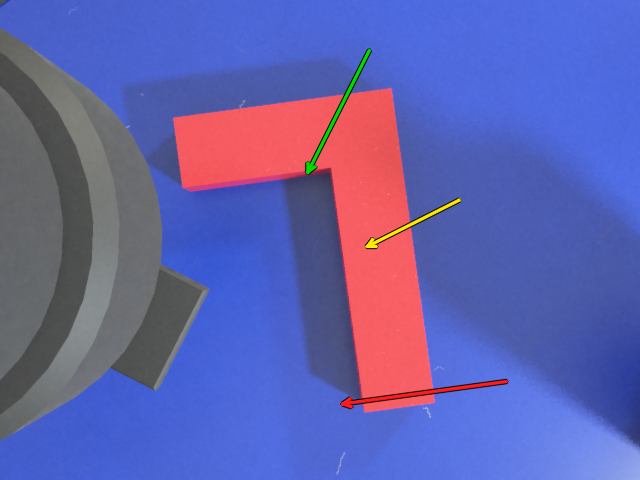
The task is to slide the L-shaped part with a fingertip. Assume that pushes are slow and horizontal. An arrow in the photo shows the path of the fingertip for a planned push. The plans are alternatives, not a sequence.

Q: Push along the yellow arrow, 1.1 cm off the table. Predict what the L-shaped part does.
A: It slides, and turns clockwise by about 20° (seen from above).

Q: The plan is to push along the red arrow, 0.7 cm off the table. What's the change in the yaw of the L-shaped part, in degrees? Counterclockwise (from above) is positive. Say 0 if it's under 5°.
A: -25
